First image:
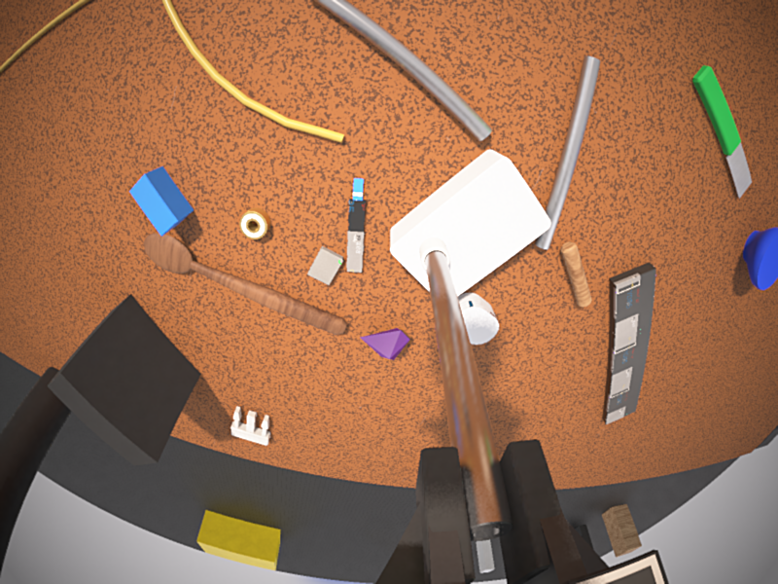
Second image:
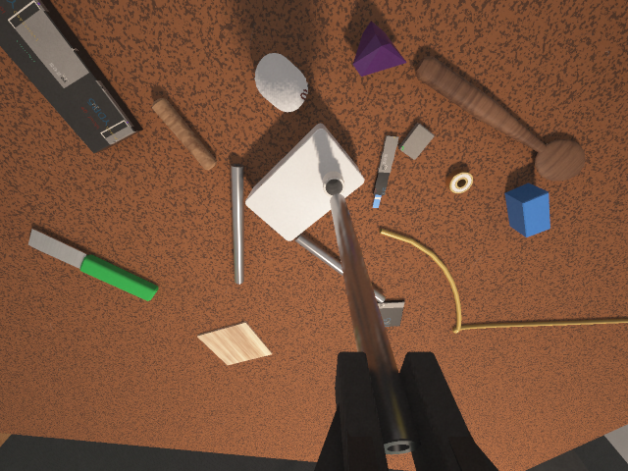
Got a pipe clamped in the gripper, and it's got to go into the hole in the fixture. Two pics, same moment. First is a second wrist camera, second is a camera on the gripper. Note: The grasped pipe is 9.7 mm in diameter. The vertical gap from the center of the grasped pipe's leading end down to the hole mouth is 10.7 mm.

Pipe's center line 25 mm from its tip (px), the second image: [342, 222]
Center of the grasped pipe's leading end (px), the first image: [435, 261]
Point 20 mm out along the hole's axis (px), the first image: [441, 281]
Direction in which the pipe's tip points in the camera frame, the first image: [0.03, -0.48, 0.87]
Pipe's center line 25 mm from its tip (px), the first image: [441, 287]
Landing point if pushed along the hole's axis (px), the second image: [336, 194]
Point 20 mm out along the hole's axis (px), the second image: [336, 199]

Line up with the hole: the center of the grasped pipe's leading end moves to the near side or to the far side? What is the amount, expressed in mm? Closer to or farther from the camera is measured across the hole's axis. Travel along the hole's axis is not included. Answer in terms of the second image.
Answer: 5 mm to the near side

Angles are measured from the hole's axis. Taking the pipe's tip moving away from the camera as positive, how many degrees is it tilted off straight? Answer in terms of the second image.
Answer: -3°
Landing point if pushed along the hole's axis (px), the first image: [433, 251]
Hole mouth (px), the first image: [435, 260]
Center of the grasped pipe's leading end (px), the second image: [337, 201]

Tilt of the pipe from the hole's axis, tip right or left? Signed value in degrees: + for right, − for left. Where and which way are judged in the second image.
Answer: -1

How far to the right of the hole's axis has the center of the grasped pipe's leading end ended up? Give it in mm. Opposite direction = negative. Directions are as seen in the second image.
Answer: 0
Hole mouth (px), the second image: [334, 187]
